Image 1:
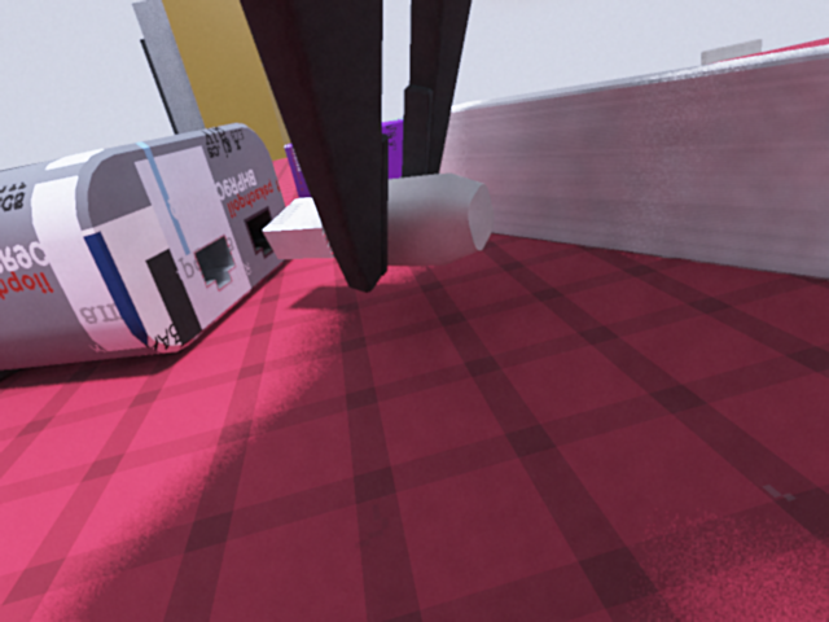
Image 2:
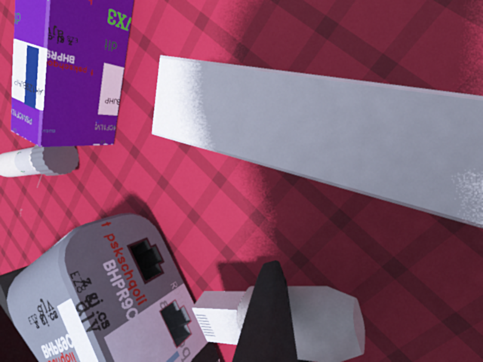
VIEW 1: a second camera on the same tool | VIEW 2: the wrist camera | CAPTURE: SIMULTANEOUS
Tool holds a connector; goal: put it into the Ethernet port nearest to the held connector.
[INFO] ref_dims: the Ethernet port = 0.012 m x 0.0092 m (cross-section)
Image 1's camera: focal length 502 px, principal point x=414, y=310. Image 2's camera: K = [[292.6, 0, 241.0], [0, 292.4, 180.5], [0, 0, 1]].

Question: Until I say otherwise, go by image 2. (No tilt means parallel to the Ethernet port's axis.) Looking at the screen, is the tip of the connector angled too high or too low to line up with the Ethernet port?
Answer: Too high
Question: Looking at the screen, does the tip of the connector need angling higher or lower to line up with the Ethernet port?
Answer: Lower
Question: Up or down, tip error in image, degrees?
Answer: Up 17°
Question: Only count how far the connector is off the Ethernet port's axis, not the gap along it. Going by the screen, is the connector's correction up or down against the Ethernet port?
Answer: The correction is up on the screen.
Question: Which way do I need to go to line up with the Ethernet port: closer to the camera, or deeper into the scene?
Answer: Deeper into the scene.
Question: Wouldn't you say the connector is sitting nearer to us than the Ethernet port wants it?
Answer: Yes
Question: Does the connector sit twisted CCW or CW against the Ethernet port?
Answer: It sits twisted 15° CCW.
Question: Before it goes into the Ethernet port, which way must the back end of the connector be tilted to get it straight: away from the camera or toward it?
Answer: The back end must be tilted 6° toward the camera.
